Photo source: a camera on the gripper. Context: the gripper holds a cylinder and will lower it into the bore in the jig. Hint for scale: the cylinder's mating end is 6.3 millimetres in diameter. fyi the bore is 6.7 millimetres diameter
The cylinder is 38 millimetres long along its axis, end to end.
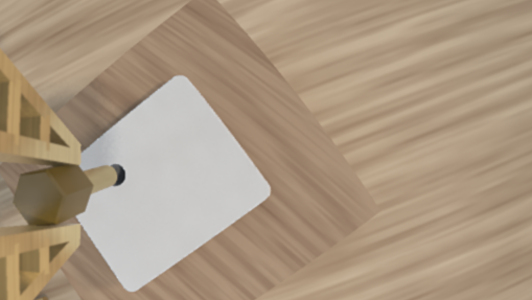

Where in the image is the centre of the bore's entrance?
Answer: (114, 175)
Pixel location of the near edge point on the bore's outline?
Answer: (125, 175)
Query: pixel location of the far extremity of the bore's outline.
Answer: (104, 174)
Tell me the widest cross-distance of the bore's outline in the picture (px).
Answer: 22 px
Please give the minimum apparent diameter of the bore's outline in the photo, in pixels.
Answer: 21 px
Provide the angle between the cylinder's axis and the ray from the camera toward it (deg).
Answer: 23°
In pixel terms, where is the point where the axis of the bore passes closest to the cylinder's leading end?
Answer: (103, 174)
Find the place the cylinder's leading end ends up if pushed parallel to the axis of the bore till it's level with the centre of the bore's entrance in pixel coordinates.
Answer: (117, 176)
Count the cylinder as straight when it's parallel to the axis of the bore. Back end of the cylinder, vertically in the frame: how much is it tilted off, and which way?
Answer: 8°, down
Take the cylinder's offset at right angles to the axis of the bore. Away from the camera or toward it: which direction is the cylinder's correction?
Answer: Away from the camera.
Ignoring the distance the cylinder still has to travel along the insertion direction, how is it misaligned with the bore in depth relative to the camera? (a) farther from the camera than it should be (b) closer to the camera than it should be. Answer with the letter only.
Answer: b
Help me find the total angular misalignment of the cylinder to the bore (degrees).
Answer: 8°
